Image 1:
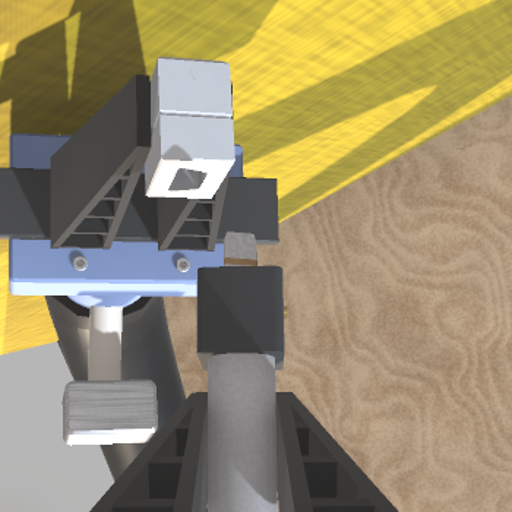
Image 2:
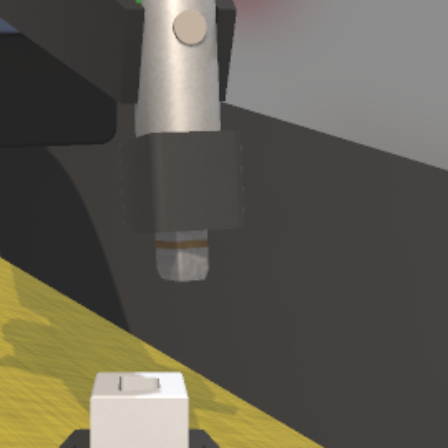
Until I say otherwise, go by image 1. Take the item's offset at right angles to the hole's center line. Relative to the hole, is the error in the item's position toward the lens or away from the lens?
Toward the lens

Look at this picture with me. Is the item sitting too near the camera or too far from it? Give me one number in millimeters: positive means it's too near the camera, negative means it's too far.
+8.7 mm

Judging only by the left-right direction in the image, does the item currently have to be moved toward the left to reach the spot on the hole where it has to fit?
Yes

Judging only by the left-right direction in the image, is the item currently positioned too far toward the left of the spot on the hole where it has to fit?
No

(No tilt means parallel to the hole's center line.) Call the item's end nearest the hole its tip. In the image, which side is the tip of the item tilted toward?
Right

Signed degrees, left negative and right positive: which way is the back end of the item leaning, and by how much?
-3°

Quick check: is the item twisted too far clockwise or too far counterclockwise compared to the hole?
counterclockwise
